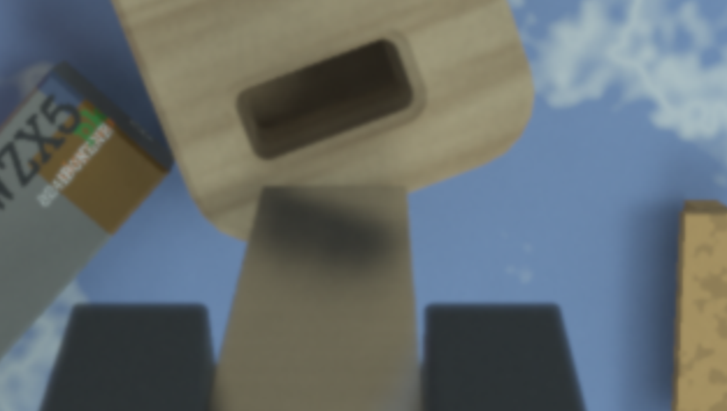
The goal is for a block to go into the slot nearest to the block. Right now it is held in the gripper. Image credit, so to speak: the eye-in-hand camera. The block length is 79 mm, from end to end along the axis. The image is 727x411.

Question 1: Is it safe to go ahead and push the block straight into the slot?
No. Swing the block's rear end 4 degrees right and 7 degrees up in the image, pivoting on its tip. Twist it 20 degrees counterclockwise, as seen from its rear end. Move the block 11 mm up in the image. Then guide it straight in.
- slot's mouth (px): [325, 101]
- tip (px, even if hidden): [334, 206]
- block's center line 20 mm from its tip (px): [328, 274]
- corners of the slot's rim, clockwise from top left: [229, 96], [393, 34], [419, 106], [257, 167]
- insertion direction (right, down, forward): [-0.07, -0.20, 0.98]
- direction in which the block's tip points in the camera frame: [0.00, -0.32, 0.95]
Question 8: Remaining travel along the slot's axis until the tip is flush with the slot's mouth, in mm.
Can't tell exactly when looking along the axis: roughly 0 to 8 mm. A look from the side would help.
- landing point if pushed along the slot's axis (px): [333, 202]
